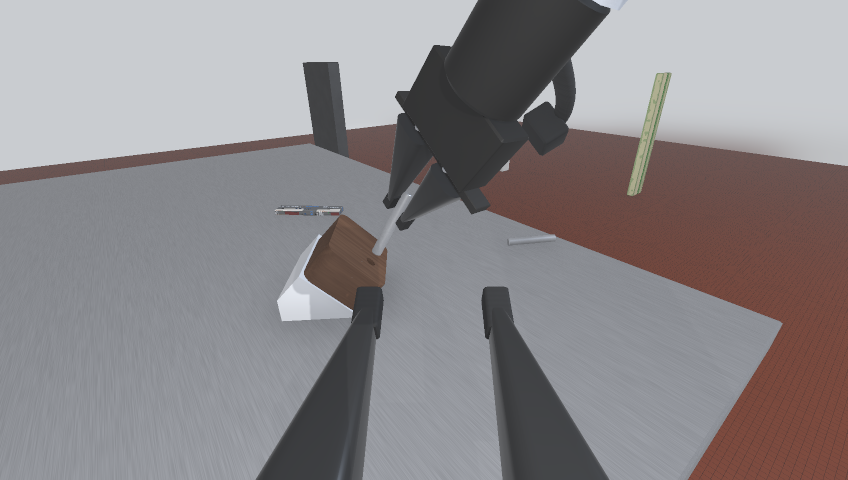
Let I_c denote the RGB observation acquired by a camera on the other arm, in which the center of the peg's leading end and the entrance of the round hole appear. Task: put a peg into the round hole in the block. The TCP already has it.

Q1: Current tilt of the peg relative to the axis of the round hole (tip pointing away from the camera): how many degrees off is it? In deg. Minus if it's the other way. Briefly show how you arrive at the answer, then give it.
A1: If it were straight, the peg would be seen about 67° from end-on
It's seen about 70° from end-on
Its rear end leans 70 - 67 = 3° away from the camera, so its tip points towards the camera
Answer: -3

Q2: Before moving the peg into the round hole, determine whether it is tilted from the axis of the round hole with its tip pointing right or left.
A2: right

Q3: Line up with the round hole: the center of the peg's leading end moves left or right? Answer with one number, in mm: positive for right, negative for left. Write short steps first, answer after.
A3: Tip at (376, 253), round hole at (370, 261)
Gap along the axis ≈ 10.5 mm
Pushed straight in, it lands at (367, 261)
Its miss has a component of 2.1 px left
Scale that way ≈ 1.2 px/mm
Offset = 2.1 / 1.2 = 1.8 mm
Answer: 1.8

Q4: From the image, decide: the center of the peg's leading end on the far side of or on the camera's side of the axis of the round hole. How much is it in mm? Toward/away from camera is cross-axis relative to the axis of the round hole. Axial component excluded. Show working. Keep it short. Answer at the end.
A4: Tip at (376, 253), round hole at (370, 261)
Gap along the axis ≈ 10.5 mm
Pushed straight in, it lands at (367, 261)
Its miss has a component of 2.0 px towards the camera
Scale that way ≈ 0.5 px/mm
Offset = 2.0 / 0.5 = 4.0 mm
Answer: 4.0 mm to the camera's side
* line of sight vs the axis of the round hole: 66°
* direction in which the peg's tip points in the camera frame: [-0.49, 0.83, 0.27]
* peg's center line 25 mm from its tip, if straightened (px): (395, 232)
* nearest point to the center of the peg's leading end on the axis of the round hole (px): (378, 253)
